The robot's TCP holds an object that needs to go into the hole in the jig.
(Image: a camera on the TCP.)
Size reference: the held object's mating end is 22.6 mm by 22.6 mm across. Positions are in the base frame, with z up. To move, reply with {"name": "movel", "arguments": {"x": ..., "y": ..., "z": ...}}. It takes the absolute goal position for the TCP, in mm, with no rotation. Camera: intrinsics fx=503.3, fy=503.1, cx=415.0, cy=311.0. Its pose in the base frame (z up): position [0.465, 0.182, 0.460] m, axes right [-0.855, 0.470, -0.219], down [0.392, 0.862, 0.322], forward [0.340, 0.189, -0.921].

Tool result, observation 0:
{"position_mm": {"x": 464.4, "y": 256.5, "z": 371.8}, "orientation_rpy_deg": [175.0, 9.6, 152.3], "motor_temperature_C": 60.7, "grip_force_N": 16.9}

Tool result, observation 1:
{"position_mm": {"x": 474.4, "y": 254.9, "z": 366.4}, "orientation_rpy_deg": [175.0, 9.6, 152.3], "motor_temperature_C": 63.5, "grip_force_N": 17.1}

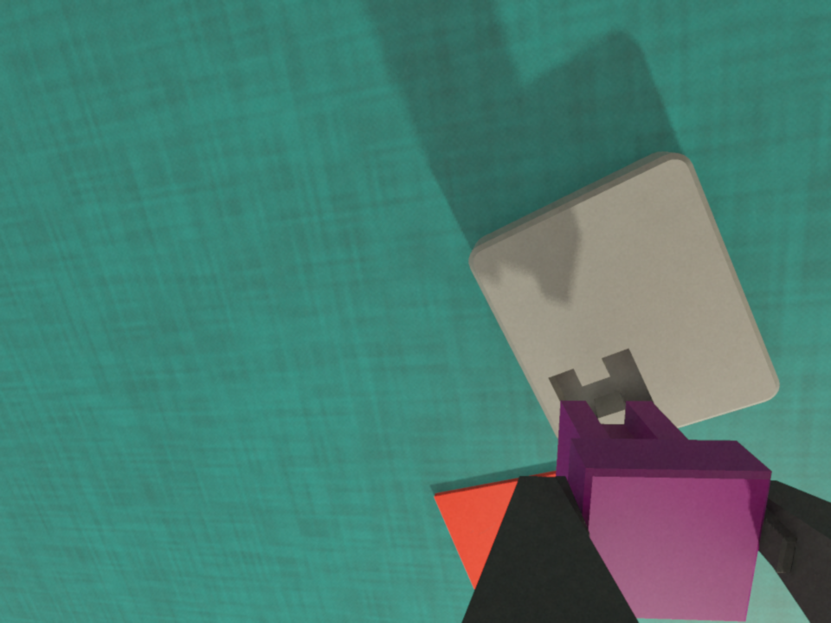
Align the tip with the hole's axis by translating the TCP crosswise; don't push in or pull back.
{"name": "movel", "arguments": {"x": 471.2, "y": 255.3, "z": 366.4}}
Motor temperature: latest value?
63.5 C
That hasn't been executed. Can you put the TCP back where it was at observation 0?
{"name": "movel", "arguments": {"x": 464.4, "y": 256.5, "z": 371.8}}
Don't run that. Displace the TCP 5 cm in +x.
{"name": "movel", "arguments": {"x": 524.4, "y": 254.9, "z": 366.4}}
